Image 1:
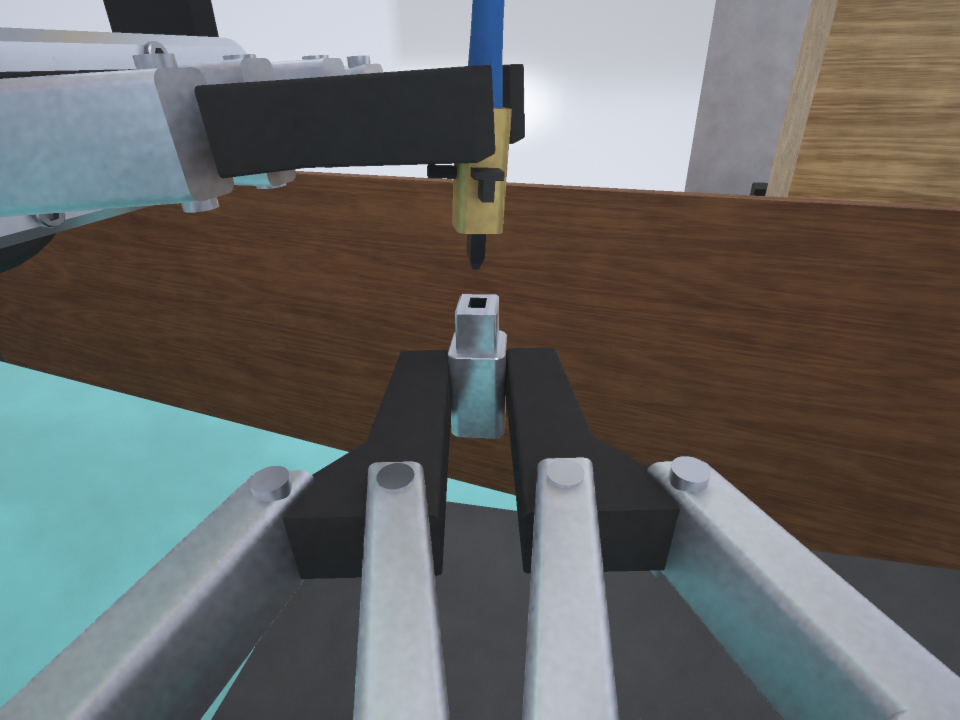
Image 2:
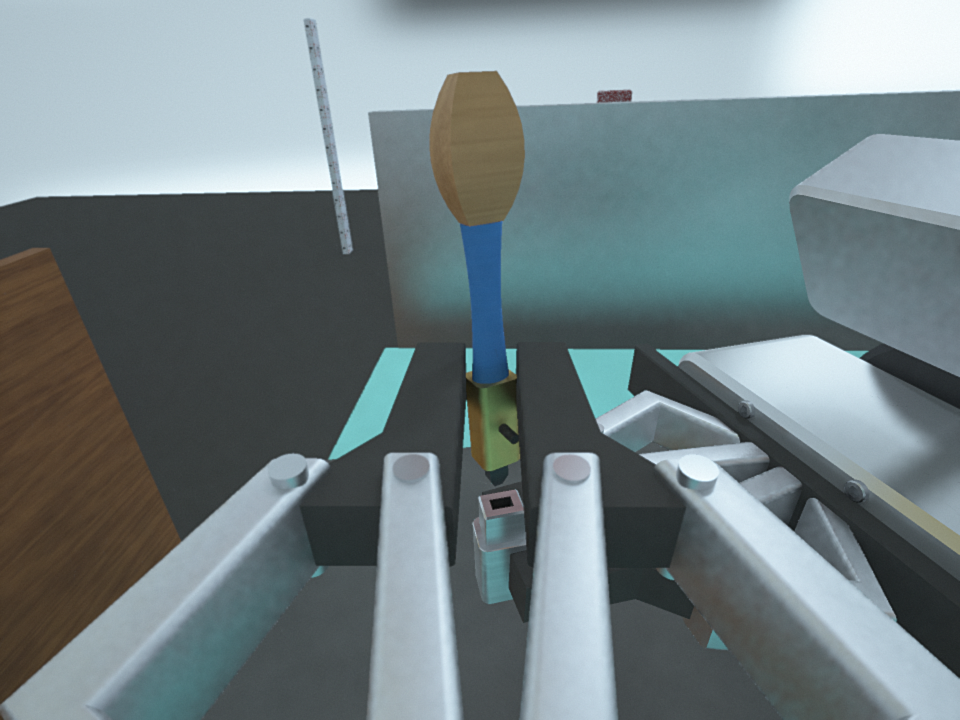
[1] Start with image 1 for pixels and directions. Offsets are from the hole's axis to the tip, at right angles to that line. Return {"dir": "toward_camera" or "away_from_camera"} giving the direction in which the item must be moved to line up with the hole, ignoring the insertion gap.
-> {"dir": "toward_camera"}
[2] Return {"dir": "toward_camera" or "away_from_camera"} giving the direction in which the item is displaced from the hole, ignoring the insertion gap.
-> {"dir": "away_from_camera"}
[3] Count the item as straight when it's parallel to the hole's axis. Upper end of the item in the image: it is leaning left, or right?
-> right
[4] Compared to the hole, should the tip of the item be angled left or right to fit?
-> Right.
